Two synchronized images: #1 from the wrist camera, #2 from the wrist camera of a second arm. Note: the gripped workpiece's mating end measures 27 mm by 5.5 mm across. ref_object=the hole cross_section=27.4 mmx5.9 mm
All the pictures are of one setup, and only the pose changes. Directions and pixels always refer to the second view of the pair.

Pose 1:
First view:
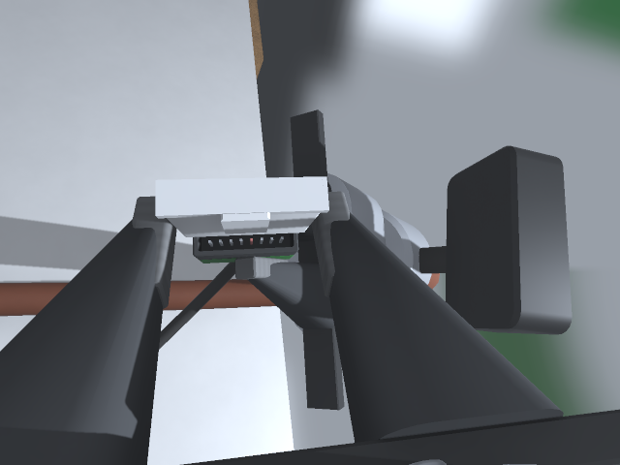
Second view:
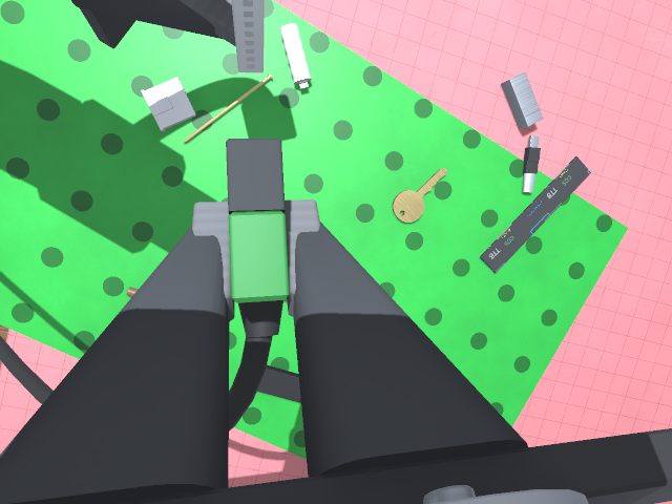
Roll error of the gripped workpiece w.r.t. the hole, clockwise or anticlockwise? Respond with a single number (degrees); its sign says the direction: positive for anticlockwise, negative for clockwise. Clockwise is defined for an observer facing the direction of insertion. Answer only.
0
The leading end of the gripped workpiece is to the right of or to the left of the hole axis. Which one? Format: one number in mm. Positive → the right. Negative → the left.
0.0
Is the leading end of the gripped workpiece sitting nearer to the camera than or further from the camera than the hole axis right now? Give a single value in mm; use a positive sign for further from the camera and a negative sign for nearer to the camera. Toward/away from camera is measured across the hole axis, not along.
0.0
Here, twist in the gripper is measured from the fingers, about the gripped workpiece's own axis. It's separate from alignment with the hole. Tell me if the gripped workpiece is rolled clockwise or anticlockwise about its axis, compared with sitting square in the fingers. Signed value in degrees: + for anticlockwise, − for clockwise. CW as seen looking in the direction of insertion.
0

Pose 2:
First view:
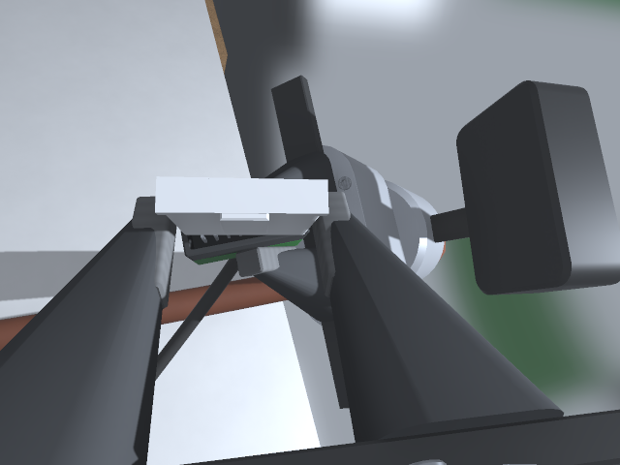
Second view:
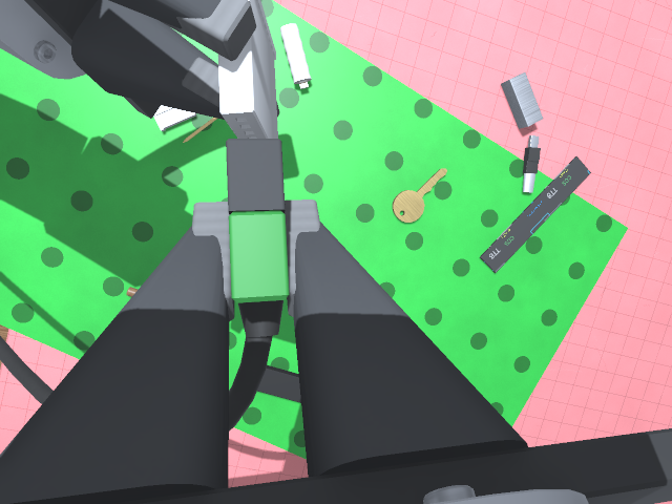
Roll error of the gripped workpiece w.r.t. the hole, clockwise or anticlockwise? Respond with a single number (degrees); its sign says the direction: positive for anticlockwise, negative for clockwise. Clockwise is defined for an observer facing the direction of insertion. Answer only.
-11
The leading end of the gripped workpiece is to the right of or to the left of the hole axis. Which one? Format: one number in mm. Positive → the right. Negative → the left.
0.1
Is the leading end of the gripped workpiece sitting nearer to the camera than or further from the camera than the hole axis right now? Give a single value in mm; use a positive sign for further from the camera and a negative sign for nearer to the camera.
0.0
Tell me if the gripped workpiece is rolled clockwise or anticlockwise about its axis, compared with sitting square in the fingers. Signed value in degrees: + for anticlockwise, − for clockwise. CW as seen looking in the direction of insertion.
-2

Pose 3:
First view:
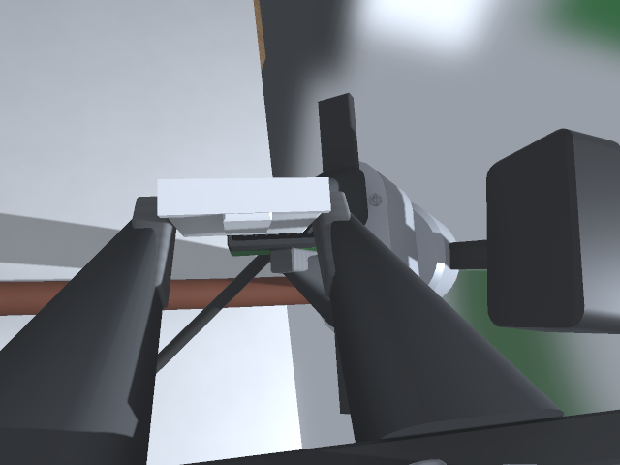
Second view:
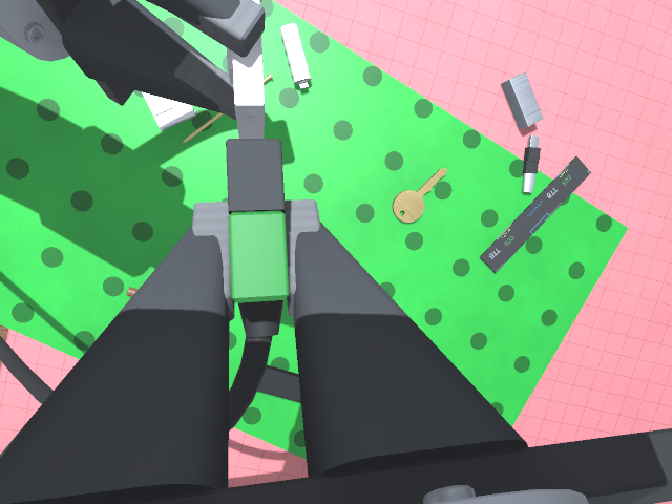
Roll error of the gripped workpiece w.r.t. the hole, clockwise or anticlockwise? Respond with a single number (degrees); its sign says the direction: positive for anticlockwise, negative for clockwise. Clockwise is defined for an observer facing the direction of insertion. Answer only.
0
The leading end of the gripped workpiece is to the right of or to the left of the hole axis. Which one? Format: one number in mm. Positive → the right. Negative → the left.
-0.5
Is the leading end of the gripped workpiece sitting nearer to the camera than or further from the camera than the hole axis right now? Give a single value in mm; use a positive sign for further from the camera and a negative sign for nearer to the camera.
10.5
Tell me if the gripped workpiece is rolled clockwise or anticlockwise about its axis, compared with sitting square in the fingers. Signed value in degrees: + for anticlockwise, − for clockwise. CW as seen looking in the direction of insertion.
0

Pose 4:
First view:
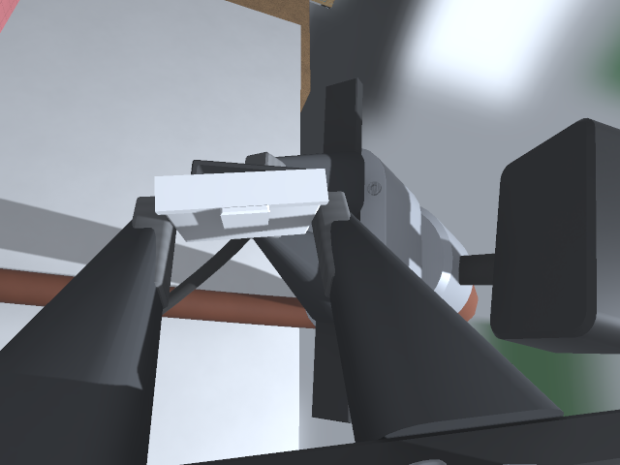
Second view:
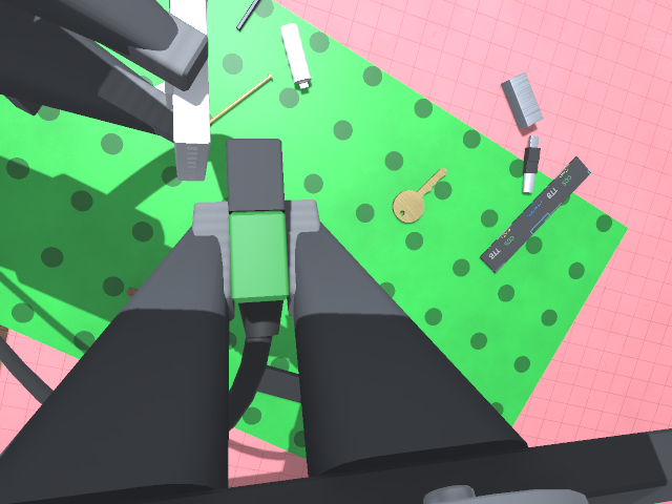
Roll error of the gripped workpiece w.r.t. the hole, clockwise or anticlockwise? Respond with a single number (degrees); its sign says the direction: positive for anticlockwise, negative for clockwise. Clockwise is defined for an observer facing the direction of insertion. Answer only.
9
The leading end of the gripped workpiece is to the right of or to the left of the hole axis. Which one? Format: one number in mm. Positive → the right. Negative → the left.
-11.4
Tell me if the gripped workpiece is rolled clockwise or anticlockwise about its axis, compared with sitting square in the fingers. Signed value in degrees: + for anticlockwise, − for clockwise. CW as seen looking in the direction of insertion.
2

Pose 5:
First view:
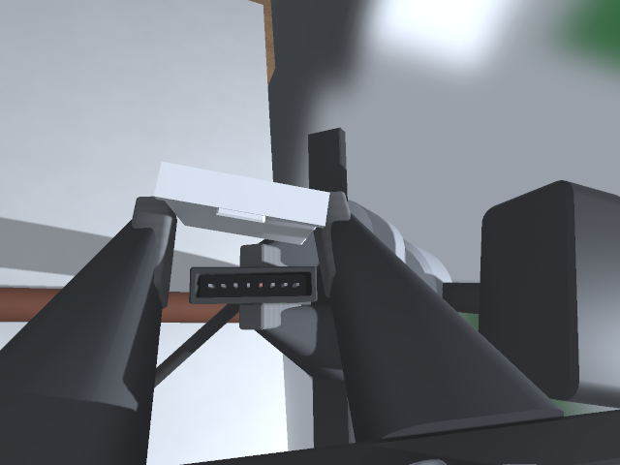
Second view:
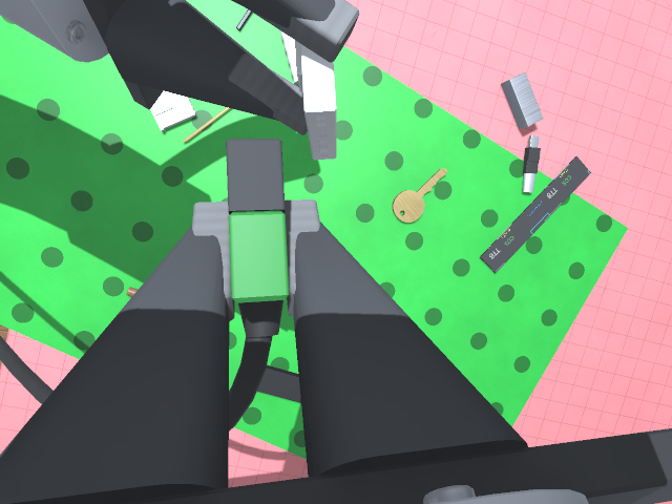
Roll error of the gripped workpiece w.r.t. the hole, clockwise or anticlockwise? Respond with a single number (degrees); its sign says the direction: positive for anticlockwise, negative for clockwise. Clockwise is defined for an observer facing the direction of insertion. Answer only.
-9
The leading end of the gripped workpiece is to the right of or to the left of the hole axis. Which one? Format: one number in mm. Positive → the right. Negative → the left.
13.2
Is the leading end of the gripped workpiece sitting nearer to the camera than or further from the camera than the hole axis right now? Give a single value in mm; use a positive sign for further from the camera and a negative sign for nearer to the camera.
3.3
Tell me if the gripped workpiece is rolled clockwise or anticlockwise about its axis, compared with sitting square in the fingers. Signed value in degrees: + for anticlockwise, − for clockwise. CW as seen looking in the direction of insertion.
-12

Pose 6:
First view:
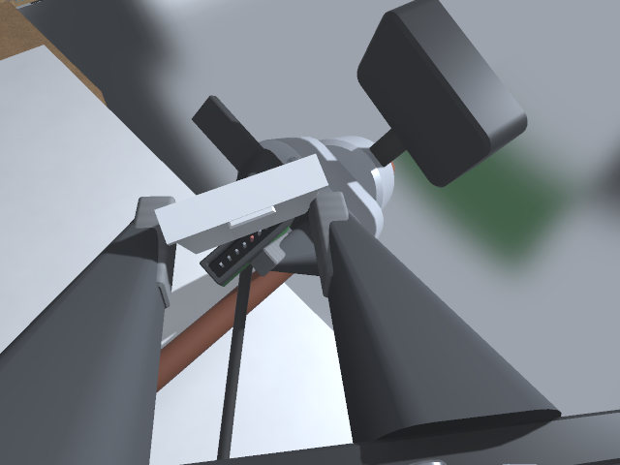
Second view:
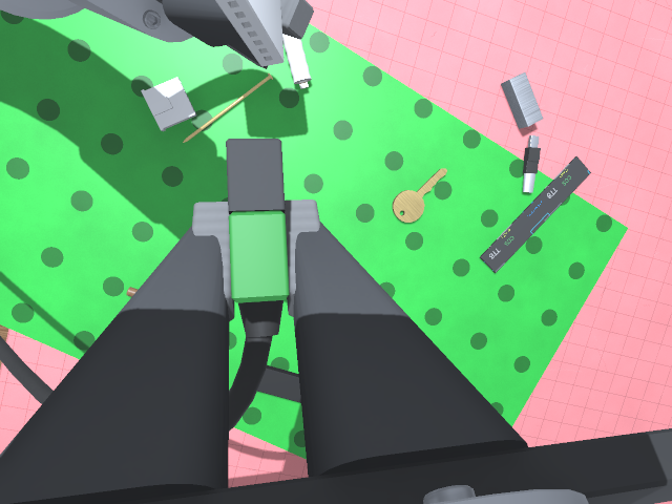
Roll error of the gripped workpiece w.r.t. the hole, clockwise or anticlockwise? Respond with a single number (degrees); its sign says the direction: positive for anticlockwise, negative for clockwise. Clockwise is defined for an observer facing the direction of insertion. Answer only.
-21
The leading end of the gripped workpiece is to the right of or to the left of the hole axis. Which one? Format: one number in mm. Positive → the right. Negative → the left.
0.1
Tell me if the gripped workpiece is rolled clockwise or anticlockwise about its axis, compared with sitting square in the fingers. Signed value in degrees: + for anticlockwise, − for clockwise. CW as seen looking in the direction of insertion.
18
